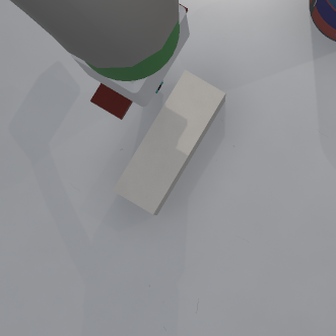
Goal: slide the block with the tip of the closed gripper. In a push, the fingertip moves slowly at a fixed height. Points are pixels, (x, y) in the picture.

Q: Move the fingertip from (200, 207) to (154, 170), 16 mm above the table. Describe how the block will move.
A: It slides, and turns clockwise by about 20° (seen from above).
